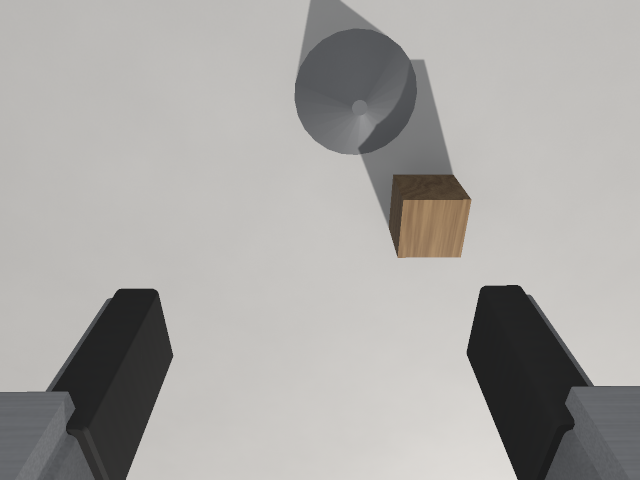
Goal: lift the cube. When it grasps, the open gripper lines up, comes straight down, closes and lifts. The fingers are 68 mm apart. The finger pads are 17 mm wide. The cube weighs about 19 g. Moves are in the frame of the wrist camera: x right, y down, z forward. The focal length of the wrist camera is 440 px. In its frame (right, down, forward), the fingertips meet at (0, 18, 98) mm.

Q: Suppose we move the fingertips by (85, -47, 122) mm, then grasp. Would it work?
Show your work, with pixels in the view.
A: Open fingertips: (421, 183) and (557, 181)
Their height above the table: 14 mm
Way in: a finger hits the cube at (409, 215).
Answer: No.
